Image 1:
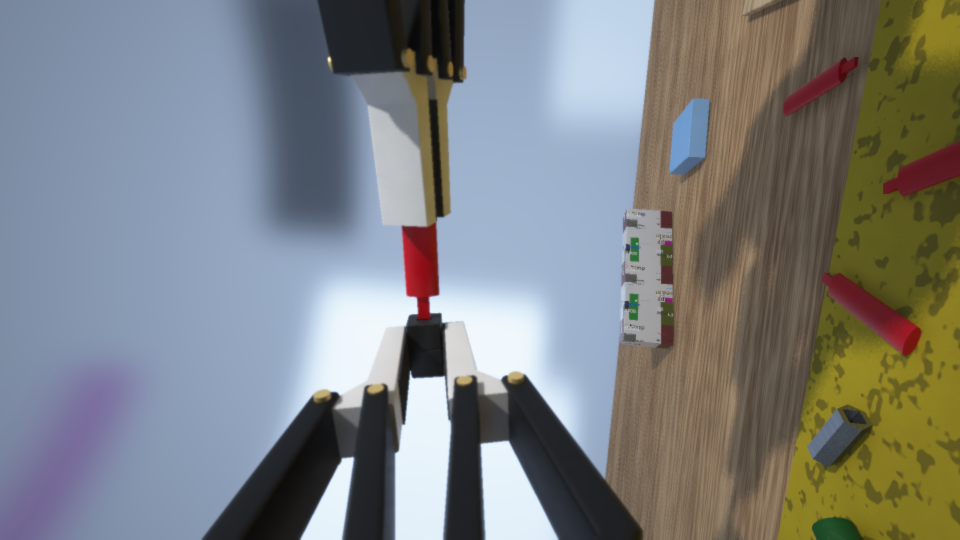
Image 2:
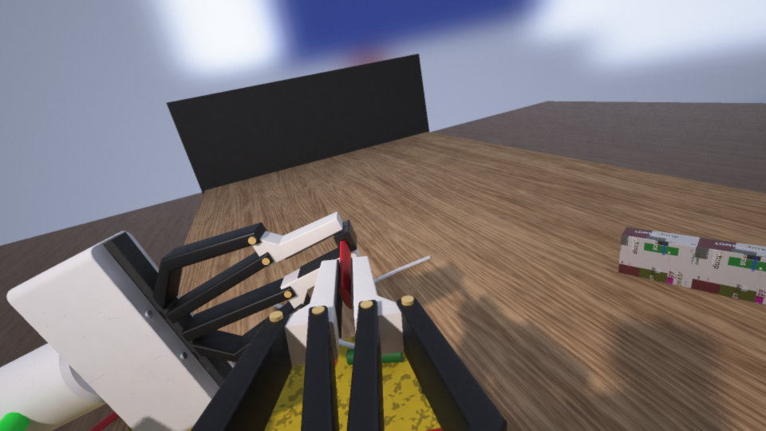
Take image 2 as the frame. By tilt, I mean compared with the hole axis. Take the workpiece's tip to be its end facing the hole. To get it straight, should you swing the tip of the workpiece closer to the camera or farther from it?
farther
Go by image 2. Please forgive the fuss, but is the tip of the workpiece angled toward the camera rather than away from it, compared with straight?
Yes
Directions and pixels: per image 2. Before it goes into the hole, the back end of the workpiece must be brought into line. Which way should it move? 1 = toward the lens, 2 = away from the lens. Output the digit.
1
